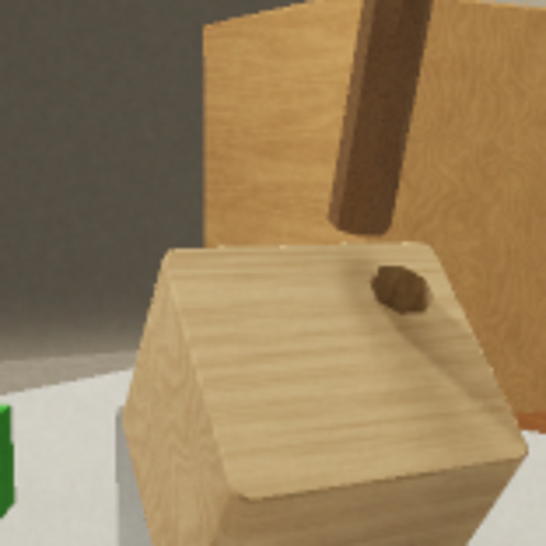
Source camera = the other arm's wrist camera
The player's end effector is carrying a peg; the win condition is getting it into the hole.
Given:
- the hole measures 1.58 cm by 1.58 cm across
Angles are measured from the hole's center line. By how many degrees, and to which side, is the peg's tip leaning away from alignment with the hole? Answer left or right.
12.1 degrees, right
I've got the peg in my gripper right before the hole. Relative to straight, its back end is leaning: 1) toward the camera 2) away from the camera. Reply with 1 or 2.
2
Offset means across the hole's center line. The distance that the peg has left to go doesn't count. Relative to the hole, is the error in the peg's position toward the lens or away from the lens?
Away from the lens
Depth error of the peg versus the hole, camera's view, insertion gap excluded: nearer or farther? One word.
farther
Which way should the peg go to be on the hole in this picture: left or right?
right
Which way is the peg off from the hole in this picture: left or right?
left
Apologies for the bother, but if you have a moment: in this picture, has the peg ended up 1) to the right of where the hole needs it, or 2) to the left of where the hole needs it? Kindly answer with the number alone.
2
